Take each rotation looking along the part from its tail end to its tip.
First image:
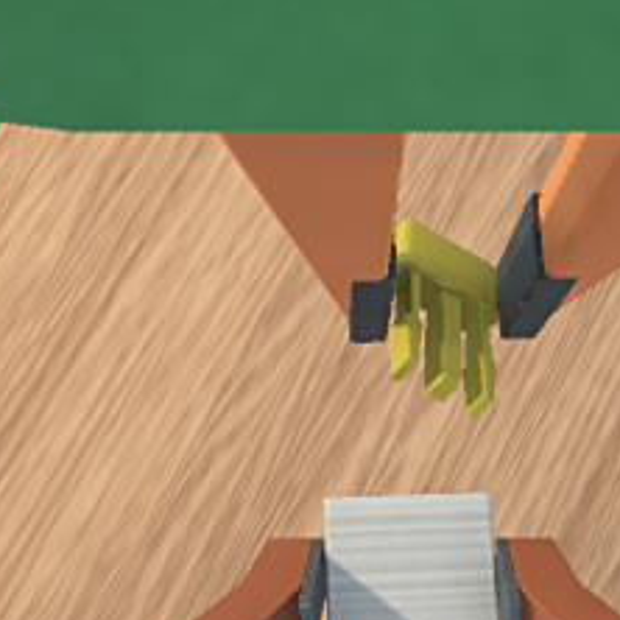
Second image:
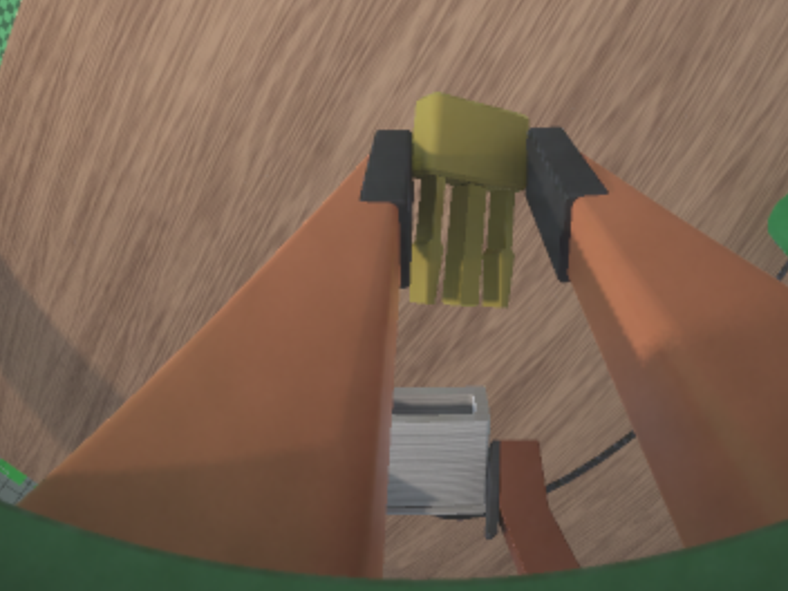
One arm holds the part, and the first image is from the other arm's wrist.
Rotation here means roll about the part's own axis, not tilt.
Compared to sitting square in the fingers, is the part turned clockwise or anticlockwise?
Anticlockwise
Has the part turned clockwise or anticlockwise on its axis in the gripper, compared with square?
Anticlockwise
